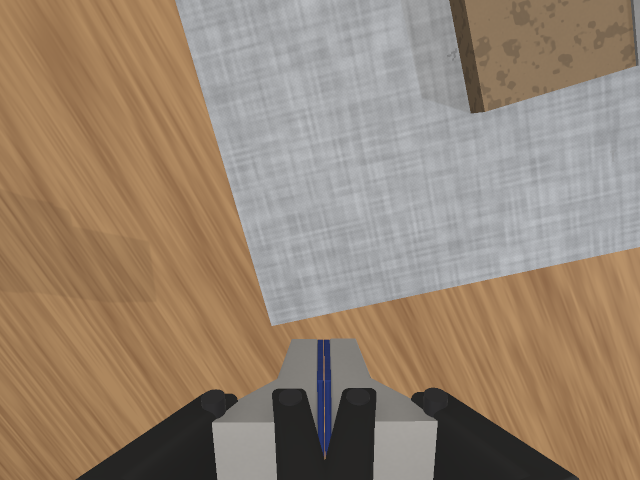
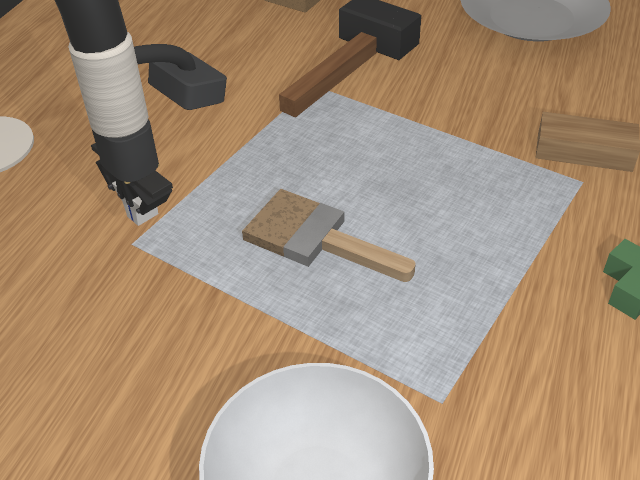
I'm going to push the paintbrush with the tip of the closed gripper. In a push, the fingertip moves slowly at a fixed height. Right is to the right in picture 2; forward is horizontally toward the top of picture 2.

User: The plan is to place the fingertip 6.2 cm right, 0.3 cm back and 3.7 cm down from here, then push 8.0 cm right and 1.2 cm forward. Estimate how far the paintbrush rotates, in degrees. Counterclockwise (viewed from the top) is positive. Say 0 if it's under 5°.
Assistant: -16
